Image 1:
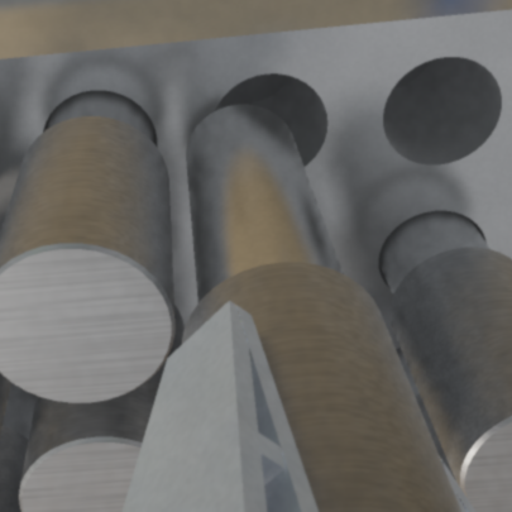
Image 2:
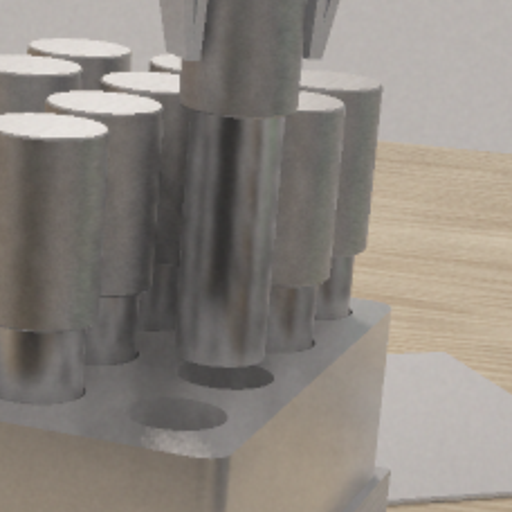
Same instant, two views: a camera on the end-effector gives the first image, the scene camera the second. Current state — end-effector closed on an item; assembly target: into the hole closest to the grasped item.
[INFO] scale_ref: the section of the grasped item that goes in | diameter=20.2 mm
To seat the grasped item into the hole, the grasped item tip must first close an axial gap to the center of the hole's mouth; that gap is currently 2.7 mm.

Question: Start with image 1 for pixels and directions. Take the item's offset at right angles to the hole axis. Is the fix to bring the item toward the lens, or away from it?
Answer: Toward the lens, 2.5 mm.
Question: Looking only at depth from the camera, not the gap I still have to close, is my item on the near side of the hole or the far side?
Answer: It's on the far side.
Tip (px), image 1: x=240, y=155
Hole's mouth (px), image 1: x=269, y=128
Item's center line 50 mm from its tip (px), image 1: x=278, y=325
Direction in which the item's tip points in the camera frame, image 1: [0.00, -0.46, 0.89]
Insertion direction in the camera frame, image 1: [0.00, -0.46, 0.89]
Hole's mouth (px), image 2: x=225, y=374
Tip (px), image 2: x=218, y=353
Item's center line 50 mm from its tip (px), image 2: x=236, y=125
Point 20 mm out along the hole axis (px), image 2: x=232, y=284
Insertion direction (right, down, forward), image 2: [-0.07, 0.93, 0.37]
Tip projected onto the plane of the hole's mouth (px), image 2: x=217, y=365
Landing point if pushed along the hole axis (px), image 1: x=239, y=148
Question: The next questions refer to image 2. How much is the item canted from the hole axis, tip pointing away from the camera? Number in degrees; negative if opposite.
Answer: 0.0
